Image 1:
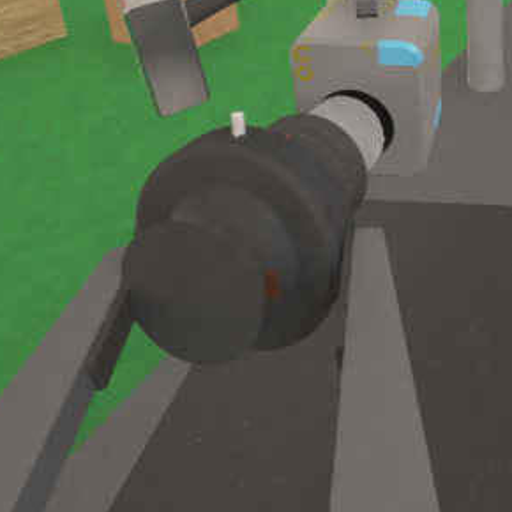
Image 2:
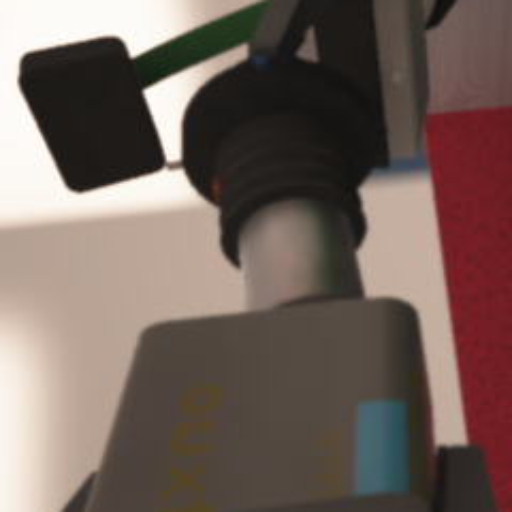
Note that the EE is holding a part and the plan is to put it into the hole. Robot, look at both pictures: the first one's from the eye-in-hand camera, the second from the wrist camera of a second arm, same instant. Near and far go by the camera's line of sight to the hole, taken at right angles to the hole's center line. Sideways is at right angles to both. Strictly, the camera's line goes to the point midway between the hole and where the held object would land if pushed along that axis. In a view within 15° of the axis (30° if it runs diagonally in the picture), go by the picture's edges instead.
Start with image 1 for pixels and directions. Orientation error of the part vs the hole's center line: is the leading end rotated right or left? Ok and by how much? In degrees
right, 10°

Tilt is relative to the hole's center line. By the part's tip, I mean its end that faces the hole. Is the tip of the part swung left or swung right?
It's swung right.

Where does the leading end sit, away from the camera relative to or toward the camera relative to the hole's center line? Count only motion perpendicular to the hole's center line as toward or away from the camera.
toward

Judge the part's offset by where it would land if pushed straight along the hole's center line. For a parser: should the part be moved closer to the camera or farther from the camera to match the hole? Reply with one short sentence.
It should be moved farther from the camera.

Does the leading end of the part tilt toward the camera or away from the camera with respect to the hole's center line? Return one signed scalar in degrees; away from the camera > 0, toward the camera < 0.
6

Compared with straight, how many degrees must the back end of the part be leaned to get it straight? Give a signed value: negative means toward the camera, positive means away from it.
+6°

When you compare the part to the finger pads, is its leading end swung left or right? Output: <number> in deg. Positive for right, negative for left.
16
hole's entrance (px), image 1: (353, 126)
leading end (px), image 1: (347, 132)
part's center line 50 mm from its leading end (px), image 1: (255, 226)
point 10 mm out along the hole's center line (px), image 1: (344, 145)
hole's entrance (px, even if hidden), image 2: (324, 363)
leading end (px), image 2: (310, 330)
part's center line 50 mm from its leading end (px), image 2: (284, 155)
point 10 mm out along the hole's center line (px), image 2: (327, 320)
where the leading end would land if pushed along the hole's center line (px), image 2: (307, 367)
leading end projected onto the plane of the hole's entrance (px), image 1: (355, 116)
